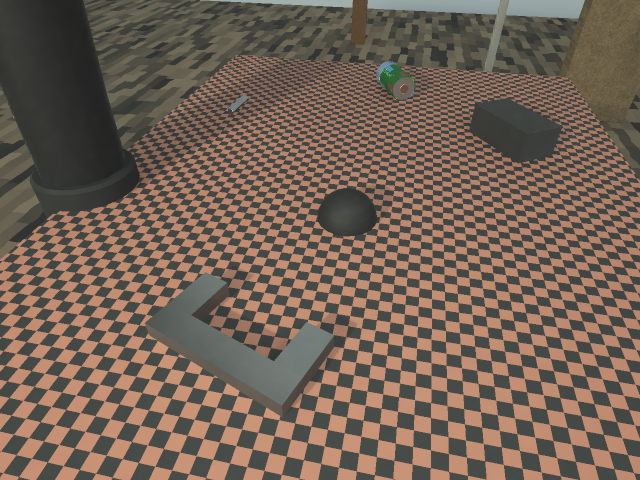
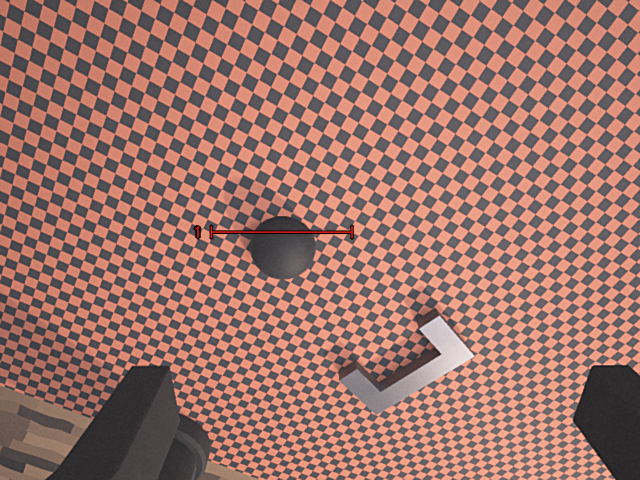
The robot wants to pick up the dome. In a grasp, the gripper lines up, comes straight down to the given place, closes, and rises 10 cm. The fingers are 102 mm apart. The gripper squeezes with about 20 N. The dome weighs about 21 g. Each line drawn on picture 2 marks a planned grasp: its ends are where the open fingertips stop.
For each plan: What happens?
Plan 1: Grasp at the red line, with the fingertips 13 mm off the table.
It slips out of the fingers as they lift.
